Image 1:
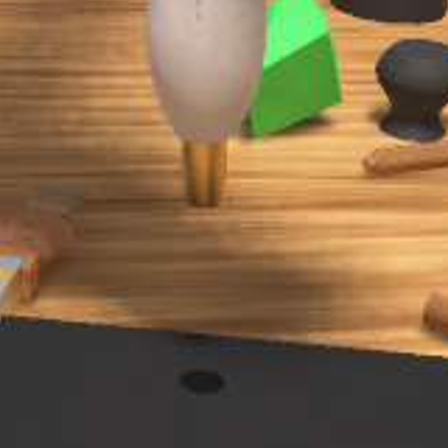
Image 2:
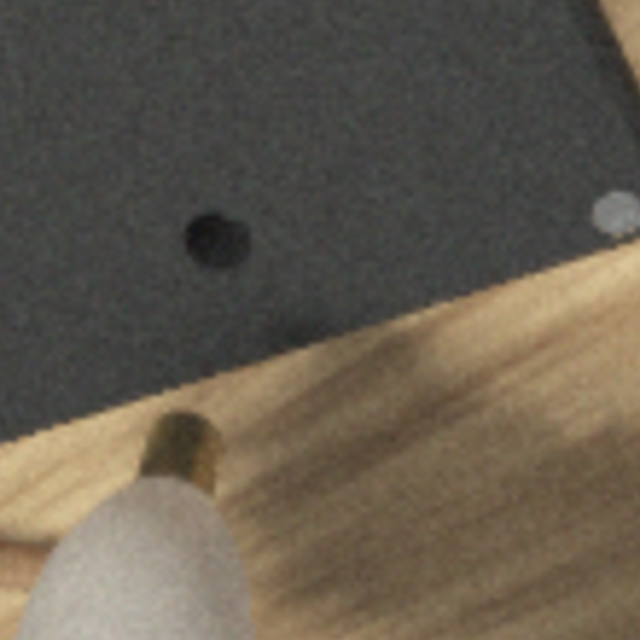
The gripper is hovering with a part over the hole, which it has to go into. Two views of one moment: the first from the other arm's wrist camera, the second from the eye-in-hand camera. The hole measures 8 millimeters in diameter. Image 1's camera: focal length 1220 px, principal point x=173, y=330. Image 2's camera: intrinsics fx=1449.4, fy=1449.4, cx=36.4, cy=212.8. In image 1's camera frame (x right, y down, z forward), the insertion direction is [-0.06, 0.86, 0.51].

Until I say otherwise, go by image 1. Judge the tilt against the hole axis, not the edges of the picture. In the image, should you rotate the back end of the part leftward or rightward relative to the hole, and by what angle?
Rightward, 3°
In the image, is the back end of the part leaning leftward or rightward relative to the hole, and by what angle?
Leftward, 3°
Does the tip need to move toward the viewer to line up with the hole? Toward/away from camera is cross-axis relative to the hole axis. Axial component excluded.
Yes
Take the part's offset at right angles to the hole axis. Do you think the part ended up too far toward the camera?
No
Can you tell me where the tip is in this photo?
x=203, y=198
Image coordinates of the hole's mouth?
x=202, y=380
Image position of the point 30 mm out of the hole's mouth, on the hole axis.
x=215, y=231
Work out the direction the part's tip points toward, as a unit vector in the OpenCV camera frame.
[0.00, 0.86, 0.52]
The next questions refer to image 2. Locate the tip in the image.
x=186, y=439
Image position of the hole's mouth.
x=216, y=243
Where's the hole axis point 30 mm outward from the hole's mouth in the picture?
x=162, y=399
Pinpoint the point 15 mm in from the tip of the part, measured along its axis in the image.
x=159, y=543
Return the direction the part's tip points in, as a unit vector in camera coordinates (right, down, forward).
[0.24, -0.48, 0.84]
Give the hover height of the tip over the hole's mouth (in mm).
34.7
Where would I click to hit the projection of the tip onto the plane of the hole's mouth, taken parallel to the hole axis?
x=245, y=251
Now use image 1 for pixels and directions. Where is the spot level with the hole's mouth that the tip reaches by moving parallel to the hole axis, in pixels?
x=189, y=372
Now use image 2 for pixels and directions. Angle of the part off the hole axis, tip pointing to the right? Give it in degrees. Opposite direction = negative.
-2
